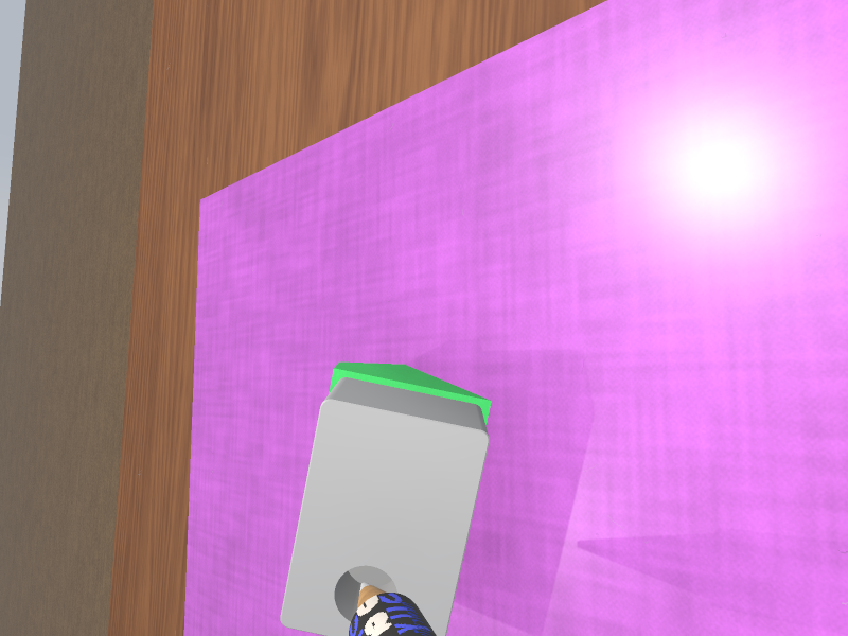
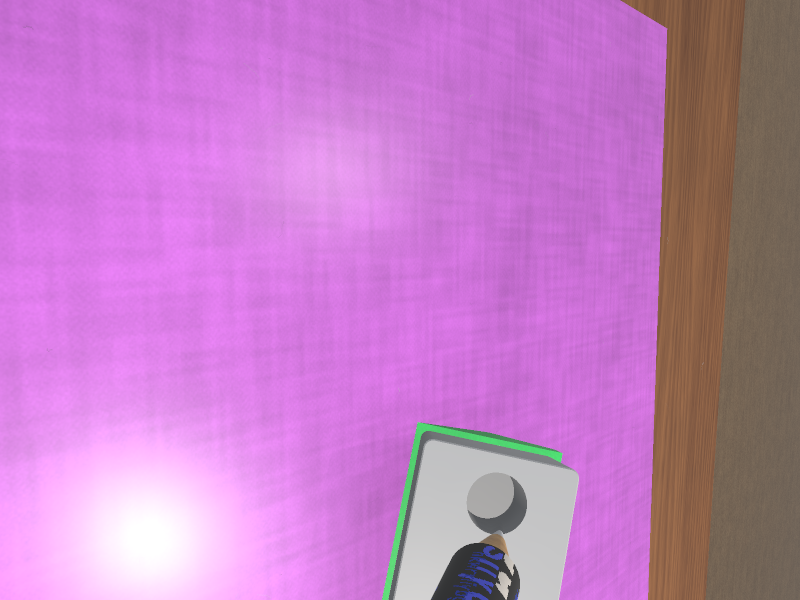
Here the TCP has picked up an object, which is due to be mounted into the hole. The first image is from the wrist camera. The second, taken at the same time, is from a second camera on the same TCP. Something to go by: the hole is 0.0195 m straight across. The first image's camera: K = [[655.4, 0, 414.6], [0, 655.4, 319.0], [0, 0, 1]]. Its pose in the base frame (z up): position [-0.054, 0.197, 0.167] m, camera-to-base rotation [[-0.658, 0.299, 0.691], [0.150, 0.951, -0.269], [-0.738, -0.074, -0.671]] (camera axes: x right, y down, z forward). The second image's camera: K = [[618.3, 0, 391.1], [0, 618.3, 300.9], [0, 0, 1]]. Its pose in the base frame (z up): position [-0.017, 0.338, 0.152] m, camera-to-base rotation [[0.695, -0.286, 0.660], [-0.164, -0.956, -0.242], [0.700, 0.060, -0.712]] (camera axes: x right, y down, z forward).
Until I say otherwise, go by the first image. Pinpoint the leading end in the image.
[364, 585]
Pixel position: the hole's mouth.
[365, 595]
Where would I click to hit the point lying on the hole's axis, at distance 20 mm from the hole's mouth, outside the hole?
[358, 634]
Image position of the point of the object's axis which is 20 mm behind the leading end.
[377, 612]
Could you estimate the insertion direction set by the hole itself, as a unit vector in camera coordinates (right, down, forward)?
[0.03, -0.11, 0.99]
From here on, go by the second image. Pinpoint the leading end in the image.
[499, 533]
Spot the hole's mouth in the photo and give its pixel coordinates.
[496, 503]
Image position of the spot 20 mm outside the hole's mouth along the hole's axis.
[507, 517]
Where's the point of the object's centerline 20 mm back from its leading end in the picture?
[489, 560]
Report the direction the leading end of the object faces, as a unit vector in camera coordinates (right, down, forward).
[0.30, -0.02, 0.95]
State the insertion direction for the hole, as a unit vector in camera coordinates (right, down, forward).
[0.02, 0.13, 0.99]
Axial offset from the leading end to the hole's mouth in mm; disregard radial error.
7.6 mm
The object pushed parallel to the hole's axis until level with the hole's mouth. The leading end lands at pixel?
[496, 527]
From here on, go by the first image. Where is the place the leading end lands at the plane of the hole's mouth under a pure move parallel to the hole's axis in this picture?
[367, 572]
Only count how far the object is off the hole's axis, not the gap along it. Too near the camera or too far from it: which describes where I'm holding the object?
Too near the camera.
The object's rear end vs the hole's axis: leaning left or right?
right
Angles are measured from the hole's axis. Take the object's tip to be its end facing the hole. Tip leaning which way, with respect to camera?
Away from the camera.
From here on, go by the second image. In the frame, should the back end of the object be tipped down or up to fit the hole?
up
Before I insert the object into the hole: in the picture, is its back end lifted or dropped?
Dropped
